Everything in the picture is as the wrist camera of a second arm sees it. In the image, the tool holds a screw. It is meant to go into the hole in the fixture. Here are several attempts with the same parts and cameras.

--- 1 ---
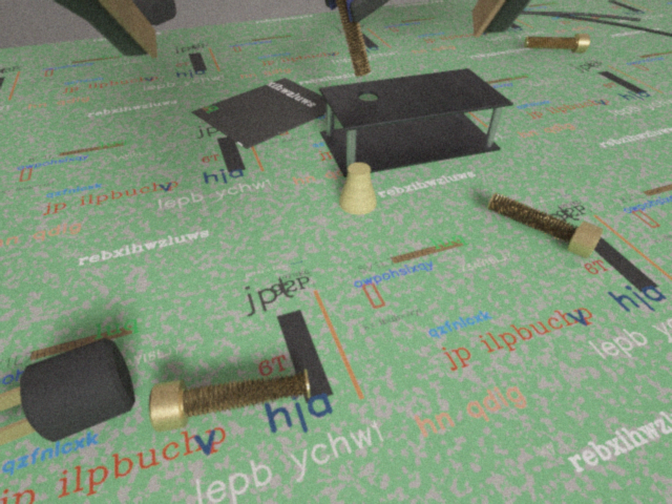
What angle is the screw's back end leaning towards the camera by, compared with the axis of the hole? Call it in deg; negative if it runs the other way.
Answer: -6
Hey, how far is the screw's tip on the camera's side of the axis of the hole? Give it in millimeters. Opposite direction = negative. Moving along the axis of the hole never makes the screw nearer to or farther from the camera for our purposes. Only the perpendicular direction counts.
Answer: -2
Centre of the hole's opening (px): (368, 95)
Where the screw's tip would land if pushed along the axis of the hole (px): (362, 94)
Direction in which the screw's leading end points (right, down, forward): [0.28, 0.77, 0.57]

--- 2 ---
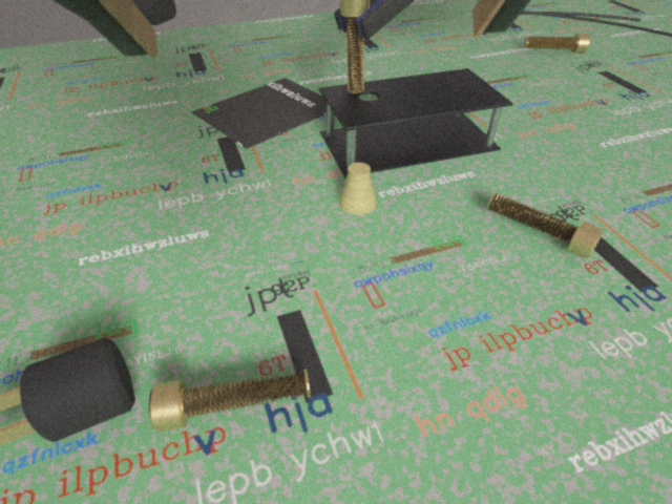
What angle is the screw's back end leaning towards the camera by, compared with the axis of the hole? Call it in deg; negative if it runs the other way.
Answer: -3
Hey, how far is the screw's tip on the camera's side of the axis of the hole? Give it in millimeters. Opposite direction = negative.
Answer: -5
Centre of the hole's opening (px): (368, 95)
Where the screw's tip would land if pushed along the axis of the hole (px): (355, 91)
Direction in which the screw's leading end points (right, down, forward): [0.04, 0.75, 0.66]

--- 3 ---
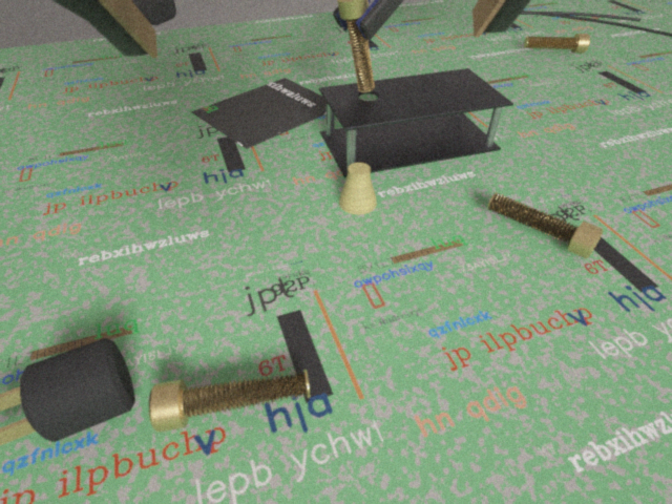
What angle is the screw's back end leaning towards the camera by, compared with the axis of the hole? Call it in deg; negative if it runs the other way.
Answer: 3
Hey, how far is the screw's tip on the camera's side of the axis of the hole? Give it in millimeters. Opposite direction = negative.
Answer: -2
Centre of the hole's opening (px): (368, 95)
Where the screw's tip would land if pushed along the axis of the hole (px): (366, 93)
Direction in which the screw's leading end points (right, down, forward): [0.20, 0.68, 0.70]

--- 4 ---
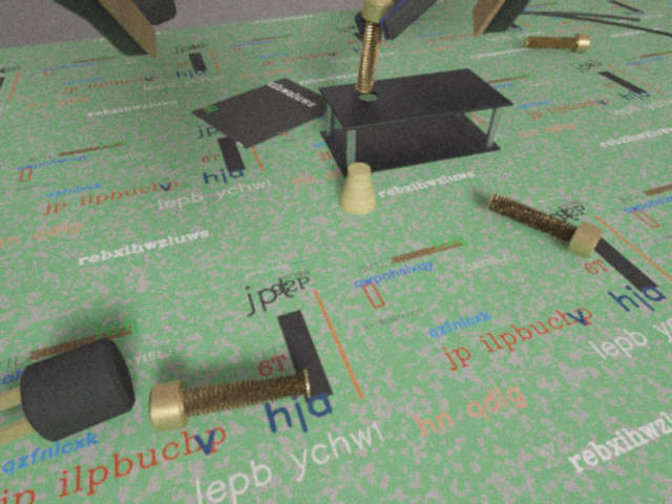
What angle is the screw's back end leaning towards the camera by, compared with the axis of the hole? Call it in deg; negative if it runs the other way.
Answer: 7
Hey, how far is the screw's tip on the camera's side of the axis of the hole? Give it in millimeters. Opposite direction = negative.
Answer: -3
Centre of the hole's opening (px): (368, 95)
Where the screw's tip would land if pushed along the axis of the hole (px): (363, 92)
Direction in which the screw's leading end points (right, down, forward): [-0.11, 0.62, 0.78]

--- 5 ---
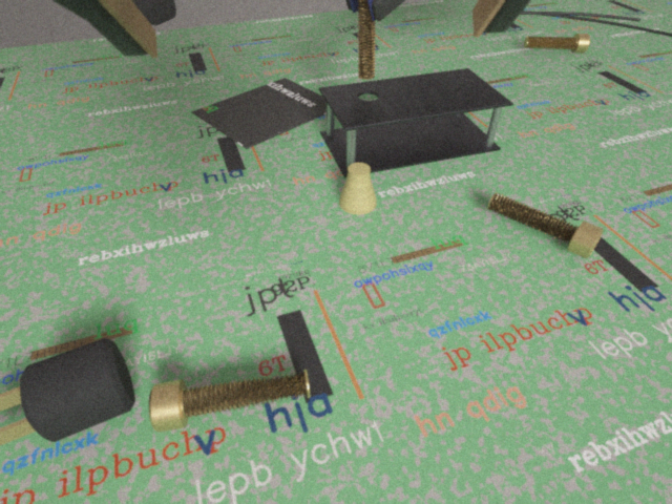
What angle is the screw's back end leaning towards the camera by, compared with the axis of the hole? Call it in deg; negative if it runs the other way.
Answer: -6
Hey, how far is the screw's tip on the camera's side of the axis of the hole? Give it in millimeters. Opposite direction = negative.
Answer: -1
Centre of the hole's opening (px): (368, 95)
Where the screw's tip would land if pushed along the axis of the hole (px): (365, 94)
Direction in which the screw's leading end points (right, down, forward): [0.04, 0.79, 0.61]

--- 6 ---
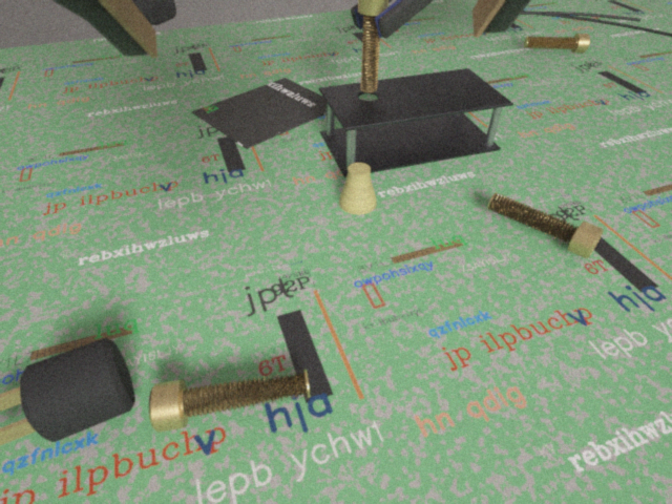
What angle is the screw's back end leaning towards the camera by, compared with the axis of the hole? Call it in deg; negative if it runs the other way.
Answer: 0
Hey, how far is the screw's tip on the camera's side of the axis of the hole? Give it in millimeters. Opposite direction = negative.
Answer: 0
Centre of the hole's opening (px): (368, 95)
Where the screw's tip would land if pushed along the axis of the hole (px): (368, 95)
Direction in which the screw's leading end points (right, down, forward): [0.00, 0.72, 0.69]

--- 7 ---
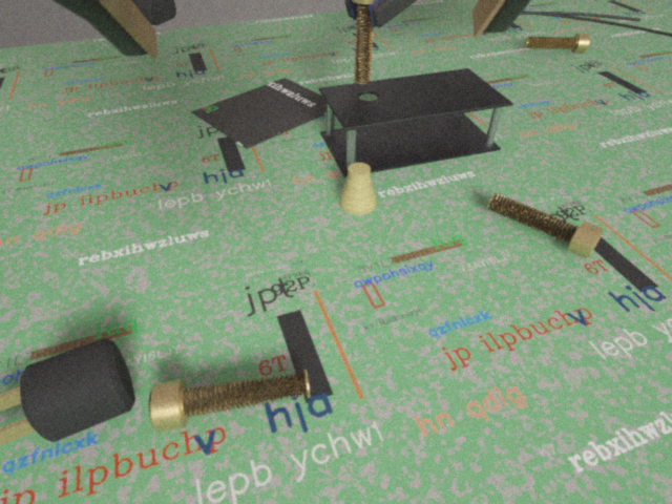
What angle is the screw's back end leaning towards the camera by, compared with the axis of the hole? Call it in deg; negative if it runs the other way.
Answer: -3
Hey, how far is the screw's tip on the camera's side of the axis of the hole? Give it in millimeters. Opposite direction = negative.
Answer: -2
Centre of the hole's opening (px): (368, 95)
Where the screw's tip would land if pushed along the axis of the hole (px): (361, 93)
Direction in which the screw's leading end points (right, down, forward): [-0.02, 0.75, 0.66]

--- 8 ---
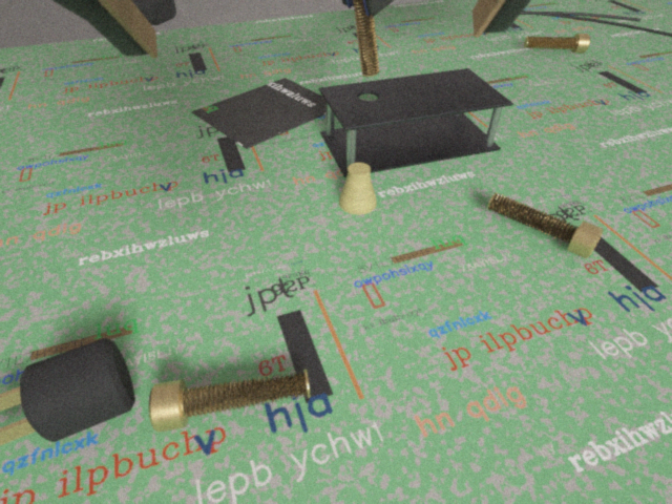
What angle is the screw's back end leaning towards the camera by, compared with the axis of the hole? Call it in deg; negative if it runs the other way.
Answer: -1
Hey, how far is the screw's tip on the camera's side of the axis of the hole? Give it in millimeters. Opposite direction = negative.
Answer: 12
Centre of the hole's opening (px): (368, 95)
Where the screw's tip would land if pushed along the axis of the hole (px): (368, 105)
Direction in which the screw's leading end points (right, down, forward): [0.16, 0.73, 0.66]
